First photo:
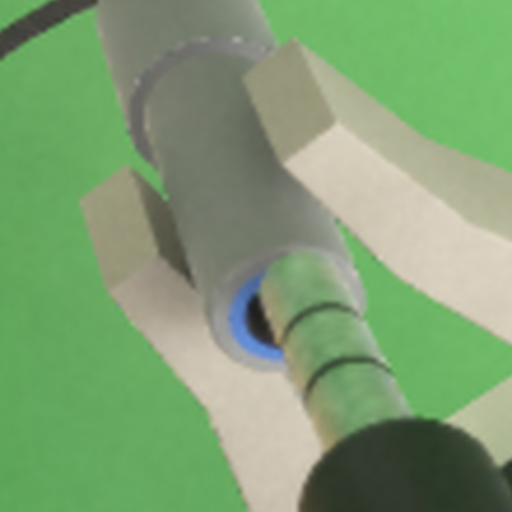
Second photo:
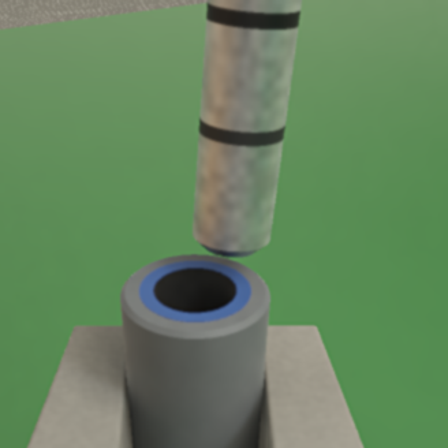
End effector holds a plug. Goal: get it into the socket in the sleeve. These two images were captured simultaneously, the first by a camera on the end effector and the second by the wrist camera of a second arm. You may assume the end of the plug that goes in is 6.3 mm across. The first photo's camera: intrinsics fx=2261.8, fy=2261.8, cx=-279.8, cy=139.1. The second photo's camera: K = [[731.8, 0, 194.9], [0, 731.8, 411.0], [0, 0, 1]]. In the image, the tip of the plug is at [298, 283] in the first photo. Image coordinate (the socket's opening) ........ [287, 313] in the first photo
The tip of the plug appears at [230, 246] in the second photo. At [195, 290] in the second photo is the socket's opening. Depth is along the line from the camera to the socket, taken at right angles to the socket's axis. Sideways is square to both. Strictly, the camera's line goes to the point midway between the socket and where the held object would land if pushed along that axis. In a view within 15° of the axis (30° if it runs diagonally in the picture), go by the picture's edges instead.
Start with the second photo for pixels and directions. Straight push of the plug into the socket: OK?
No. Swing the plug's rear end 4° to the left and 6° toward the viewer, pivoting on its tip. Shift the plug 2.8 mm to the left and 3.3 mm toward the viewer. Then slide it straight in.
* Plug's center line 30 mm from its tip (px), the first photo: [400, 504]
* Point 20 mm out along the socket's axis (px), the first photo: [350, 479]
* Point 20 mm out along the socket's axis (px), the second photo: [194, 17]
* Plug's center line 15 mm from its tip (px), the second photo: [249, 45]
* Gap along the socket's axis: 2.1 mm
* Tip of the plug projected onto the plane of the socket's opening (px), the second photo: [229, 269]
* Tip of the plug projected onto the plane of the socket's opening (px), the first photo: [292, 267]
